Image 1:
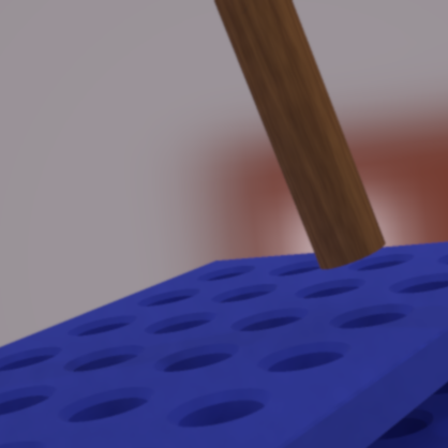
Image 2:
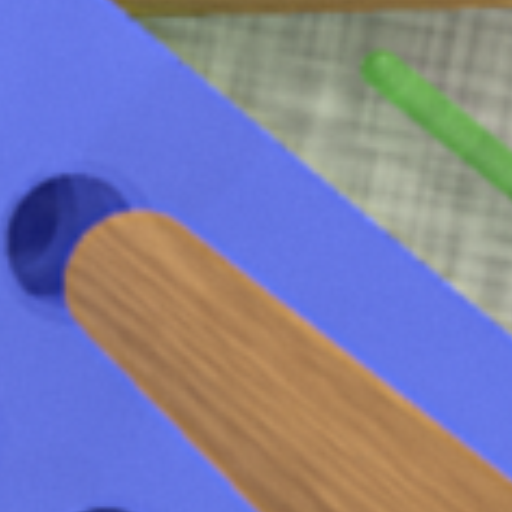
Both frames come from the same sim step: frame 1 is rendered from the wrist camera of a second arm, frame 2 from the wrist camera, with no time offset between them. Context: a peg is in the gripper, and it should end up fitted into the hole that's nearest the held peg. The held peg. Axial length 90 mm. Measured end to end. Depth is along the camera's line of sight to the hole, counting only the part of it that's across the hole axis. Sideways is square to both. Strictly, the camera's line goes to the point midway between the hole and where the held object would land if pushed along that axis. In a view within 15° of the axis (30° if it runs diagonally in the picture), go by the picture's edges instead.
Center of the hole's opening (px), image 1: (371,315)
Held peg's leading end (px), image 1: (352,255)
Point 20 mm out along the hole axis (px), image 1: (351,206)
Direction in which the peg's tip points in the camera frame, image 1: [0.37, 0.91, 0.16]
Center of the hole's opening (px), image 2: (77,242)
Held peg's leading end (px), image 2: (133,278)
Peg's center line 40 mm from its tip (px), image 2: (365,487)
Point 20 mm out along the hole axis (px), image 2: (165,277)
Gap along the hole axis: 11.6 mm
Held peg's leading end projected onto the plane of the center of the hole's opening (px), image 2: (84,258)
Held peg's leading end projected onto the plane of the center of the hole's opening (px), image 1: (364,318)
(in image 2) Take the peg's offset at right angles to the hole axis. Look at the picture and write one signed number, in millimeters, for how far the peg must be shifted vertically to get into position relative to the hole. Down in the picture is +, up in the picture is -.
-1.1 mm
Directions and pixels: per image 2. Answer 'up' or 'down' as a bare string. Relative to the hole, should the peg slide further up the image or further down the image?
up
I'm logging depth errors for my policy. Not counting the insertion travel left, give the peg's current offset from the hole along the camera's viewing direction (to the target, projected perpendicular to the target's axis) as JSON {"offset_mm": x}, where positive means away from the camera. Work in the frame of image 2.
{"offset_mm": 1.2}
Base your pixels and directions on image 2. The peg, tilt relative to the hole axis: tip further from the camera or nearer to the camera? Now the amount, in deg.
Nearer, 4°
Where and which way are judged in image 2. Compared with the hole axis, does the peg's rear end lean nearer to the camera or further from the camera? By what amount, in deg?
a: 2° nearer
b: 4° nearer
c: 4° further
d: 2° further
c
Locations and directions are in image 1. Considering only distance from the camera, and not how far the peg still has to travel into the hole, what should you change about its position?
Move it farther from the camera
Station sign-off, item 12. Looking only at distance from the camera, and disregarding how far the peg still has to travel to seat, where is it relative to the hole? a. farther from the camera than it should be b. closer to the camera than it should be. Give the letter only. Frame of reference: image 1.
b
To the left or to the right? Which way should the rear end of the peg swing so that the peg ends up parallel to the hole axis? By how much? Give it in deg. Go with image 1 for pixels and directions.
Right, 11°
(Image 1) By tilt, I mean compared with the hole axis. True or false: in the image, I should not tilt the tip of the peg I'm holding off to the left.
False
